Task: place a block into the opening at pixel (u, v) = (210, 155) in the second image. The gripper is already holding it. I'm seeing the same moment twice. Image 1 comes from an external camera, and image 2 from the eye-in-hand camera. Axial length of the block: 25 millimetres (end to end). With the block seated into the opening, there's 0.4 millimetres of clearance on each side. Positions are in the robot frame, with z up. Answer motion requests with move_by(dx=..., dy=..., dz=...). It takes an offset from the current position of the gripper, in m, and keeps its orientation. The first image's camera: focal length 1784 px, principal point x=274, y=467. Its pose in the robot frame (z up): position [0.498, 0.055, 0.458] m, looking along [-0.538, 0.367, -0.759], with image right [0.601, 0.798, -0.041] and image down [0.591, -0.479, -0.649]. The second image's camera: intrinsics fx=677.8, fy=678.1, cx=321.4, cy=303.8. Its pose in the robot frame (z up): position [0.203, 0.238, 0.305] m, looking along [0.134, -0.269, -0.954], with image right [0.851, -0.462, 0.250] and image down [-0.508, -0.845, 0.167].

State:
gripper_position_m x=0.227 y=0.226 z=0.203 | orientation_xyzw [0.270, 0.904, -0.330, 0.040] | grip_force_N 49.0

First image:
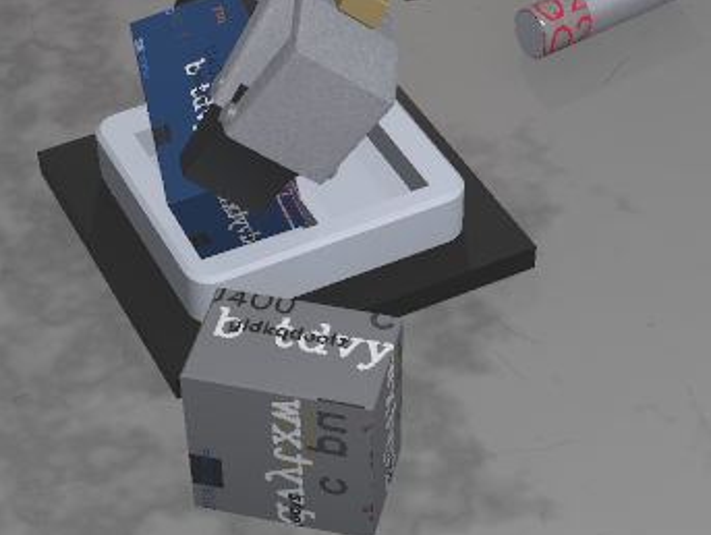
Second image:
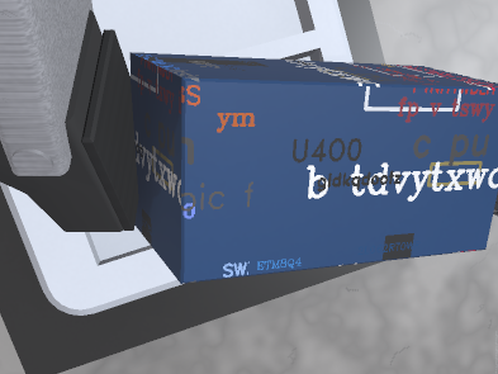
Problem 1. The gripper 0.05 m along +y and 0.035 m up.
move_by(dx=0.000, dy=0.050, dz=0.035)
